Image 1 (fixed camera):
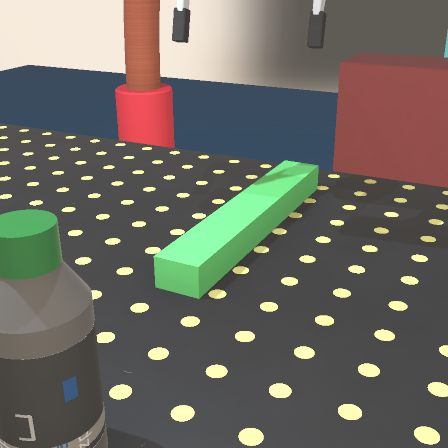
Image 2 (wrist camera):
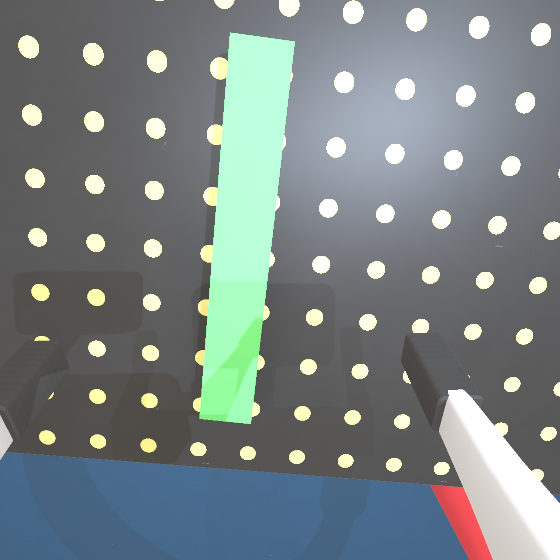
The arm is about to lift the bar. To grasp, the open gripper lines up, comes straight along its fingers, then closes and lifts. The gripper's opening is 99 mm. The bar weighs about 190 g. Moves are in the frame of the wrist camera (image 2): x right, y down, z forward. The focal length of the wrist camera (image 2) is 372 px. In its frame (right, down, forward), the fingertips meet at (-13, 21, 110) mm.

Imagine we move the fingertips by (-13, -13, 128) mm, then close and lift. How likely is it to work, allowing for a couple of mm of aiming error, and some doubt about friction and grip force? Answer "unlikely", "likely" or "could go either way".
could go either way

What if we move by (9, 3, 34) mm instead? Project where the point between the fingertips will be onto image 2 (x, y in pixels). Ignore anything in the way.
(269, 341)

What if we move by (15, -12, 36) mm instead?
(285, 303)

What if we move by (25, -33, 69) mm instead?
(304, 255)

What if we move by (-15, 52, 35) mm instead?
(206, 469)

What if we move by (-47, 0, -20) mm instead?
(30, 367)

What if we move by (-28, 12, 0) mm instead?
(140, 391)

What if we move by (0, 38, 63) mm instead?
(251, 408)

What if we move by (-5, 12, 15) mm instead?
(225, 378)
